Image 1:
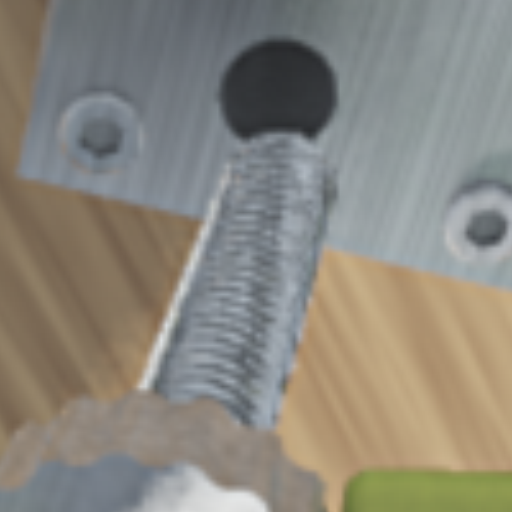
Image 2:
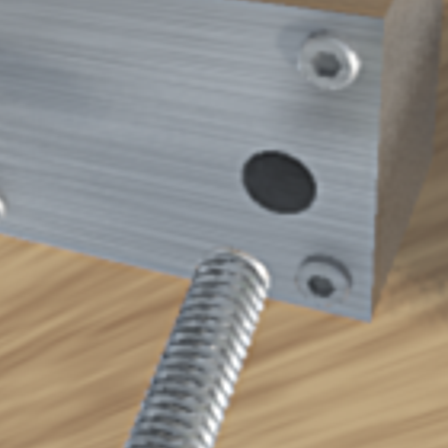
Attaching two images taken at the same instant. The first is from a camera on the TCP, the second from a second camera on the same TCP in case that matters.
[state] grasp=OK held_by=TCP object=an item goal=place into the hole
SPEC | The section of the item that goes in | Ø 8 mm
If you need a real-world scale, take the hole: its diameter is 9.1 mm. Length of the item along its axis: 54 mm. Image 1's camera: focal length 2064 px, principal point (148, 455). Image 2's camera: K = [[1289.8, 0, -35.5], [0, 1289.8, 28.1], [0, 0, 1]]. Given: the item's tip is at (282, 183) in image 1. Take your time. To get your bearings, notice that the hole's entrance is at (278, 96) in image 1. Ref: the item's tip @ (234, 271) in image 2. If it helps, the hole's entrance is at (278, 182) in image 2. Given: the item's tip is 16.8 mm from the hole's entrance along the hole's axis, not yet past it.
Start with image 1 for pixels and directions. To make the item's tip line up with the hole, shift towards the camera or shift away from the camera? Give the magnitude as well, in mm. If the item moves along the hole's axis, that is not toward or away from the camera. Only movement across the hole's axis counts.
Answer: 0 mm

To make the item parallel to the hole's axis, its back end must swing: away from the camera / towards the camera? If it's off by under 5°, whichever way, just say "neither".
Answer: neither

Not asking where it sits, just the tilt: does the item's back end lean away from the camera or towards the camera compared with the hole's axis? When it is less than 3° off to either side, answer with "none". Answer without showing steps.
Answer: none

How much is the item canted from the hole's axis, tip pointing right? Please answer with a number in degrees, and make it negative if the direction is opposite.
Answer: 9.6

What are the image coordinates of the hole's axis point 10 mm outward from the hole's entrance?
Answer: (284, 145)

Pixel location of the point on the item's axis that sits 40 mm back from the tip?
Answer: (185, 477)

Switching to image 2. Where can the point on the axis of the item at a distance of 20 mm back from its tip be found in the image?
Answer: (178, 420)

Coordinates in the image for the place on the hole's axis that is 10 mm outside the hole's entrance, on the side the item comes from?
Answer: (252, 231)

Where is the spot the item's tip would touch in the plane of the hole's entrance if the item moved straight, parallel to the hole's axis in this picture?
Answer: (279, 186)

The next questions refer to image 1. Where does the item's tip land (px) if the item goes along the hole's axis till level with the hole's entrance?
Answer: (272, 96)

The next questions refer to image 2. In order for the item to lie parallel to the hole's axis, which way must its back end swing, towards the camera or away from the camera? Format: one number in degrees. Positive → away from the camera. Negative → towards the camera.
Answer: -7.9

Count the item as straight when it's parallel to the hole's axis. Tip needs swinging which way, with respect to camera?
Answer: Away from the camera.
